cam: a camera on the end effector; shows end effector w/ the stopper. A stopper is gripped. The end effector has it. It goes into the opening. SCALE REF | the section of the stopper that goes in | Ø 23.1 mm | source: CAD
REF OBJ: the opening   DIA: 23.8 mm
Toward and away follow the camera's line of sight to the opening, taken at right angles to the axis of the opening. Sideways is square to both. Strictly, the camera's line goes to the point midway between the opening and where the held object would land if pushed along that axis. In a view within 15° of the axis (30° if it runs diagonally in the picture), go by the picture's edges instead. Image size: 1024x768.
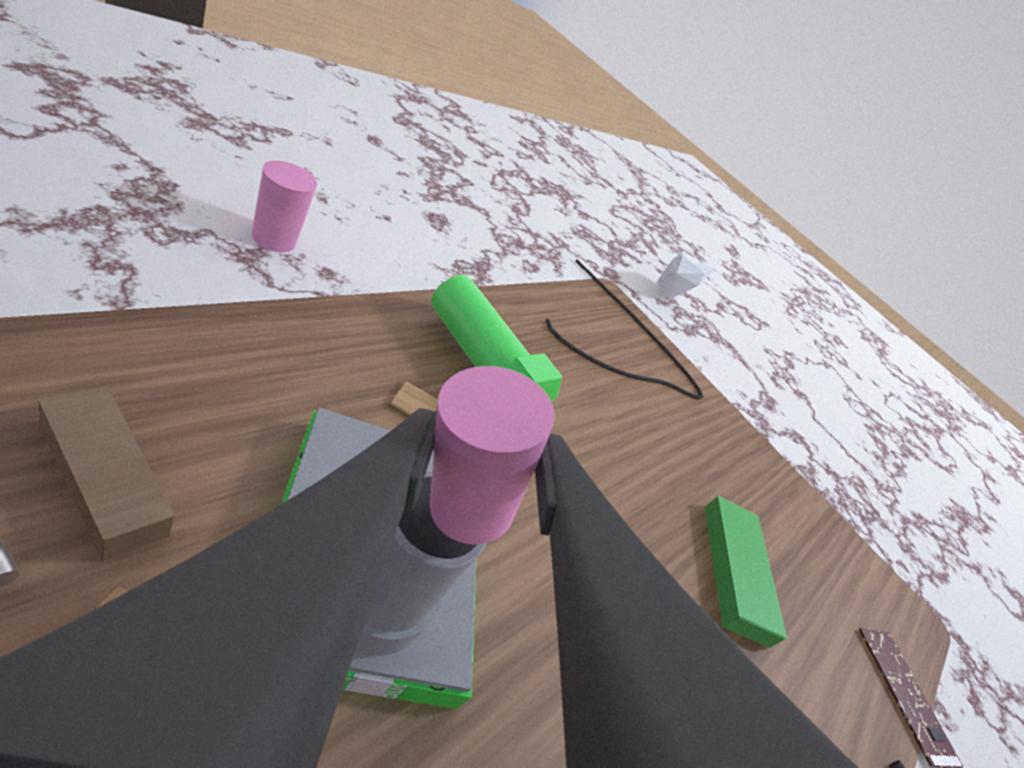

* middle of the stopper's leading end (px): (472, 506)
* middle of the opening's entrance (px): (439, 515)
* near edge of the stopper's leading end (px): (451, 538)
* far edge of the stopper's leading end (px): (491, 477)
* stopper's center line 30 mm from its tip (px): (492, 426)
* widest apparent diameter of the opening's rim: 94 px
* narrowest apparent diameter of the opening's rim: 75 px
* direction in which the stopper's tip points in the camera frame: [-0.19, 0.71, 0.68]
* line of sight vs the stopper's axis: 35°
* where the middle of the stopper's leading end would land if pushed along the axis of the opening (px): (461, 521)
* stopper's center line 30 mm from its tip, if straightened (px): (529, 432)
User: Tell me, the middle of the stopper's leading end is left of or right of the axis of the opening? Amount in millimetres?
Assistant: right, 5.2 mm
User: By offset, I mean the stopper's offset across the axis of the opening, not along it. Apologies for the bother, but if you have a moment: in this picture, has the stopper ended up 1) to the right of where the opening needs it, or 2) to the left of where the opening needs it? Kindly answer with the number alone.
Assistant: 1
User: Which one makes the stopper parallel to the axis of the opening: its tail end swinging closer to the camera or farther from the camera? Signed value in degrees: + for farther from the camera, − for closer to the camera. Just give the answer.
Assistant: +9
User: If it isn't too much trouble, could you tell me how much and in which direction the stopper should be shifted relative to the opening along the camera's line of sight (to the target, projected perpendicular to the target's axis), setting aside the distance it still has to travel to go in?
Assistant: 2.8 mm toward the camera
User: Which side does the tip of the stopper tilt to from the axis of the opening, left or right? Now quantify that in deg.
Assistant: right, 14°
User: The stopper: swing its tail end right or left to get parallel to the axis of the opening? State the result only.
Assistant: right
